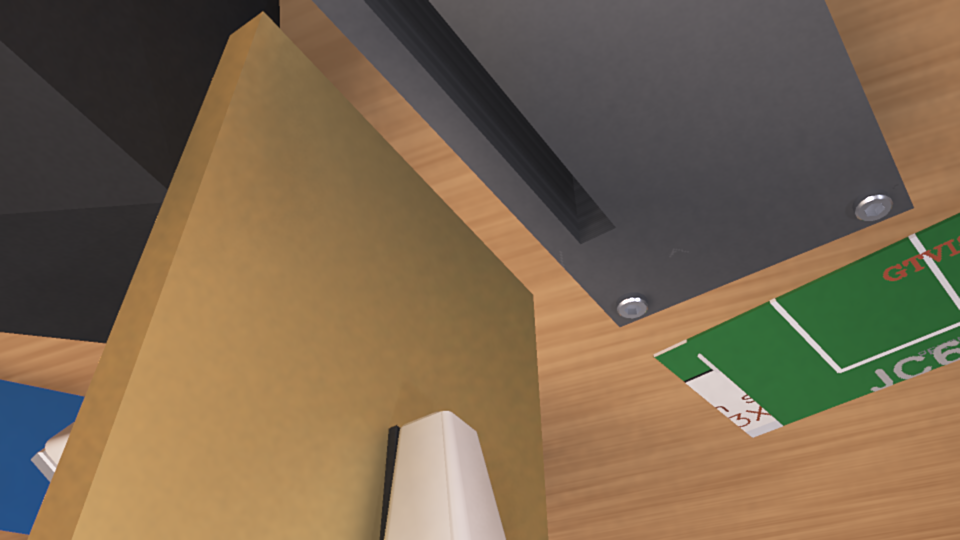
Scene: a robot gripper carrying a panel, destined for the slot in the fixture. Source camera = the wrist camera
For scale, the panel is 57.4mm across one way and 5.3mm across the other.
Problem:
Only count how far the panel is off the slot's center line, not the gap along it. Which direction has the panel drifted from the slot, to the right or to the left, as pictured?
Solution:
It has drifted to the left.
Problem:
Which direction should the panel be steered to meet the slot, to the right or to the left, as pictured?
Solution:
It should be steered to the right.
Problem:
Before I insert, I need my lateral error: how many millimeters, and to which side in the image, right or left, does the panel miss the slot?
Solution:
13.6 mm, left
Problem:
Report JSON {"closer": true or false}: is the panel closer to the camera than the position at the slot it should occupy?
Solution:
{"closer": true}
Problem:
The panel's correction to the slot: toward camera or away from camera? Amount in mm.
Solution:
Away from camera, 2.7 mm.
